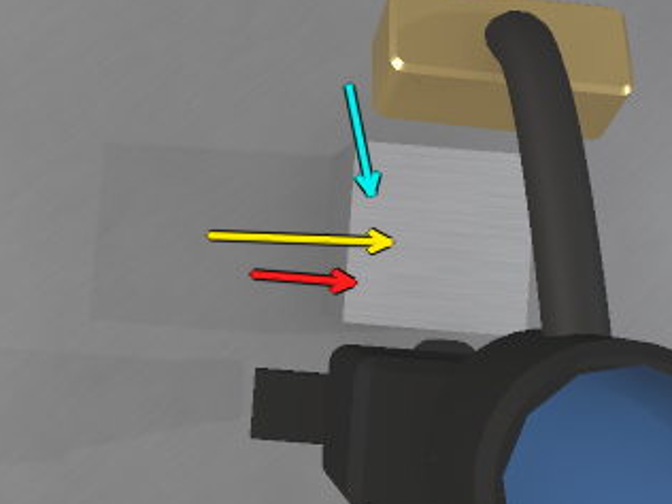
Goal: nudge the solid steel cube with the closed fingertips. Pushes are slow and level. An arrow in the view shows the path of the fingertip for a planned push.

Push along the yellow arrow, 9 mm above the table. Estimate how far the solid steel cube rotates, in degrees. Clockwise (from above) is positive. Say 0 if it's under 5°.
0

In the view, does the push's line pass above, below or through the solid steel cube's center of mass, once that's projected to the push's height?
Through it

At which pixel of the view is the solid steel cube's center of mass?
(421, 240)

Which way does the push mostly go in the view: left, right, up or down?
right
